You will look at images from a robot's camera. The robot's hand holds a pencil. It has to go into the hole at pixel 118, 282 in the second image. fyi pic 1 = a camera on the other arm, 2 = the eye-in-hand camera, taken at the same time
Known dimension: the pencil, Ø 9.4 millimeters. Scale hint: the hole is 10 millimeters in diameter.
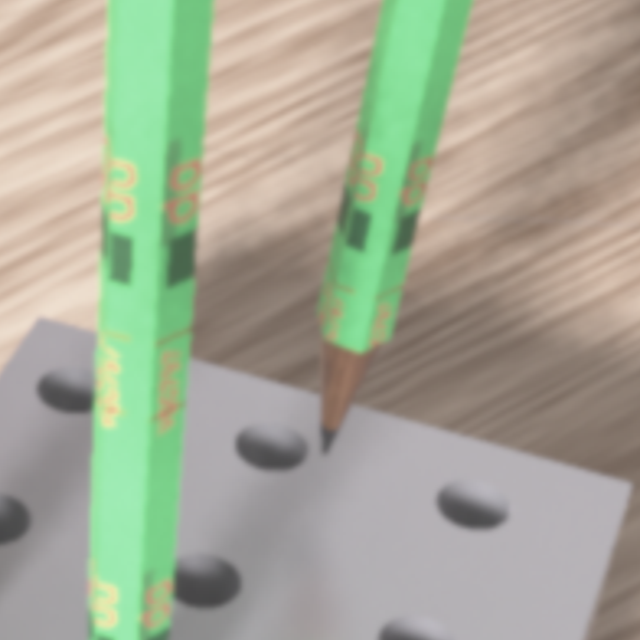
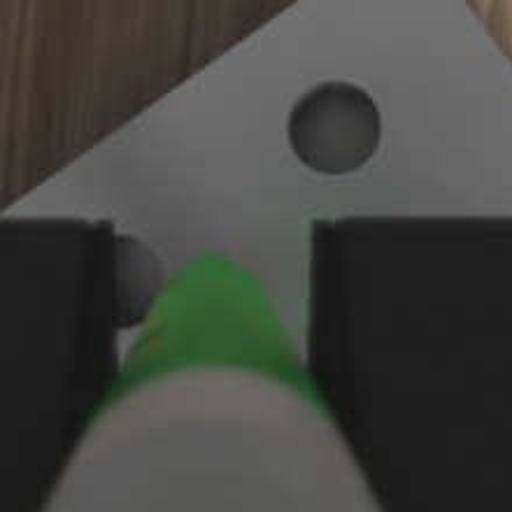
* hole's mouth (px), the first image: (271, 447)
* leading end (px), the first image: (324, 452)
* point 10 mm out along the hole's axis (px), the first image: (278, 387)
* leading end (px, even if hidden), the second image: (212, 288)
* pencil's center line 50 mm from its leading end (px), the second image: (212, 328)
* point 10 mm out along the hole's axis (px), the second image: (103, 288)
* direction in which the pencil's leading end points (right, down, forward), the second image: [-0.04, 0.14, 0.99]
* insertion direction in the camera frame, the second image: [0.06, 0.13, 0.99]
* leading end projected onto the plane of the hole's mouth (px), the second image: (219, 284)
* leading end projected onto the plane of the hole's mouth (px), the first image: (318, 493)
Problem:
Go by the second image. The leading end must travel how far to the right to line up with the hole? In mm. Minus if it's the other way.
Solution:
-10.8
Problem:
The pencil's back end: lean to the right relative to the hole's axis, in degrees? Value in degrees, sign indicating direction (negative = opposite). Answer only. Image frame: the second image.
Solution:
+5
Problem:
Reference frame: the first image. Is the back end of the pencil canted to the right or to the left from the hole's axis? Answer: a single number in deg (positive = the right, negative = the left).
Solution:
+4
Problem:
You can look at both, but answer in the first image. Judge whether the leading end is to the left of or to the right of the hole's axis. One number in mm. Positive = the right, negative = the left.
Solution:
+7.0
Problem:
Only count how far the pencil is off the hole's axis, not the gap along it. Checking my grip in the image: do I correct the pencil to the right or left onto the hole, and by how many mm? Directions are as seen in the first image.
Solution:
Left, 7.0 mm
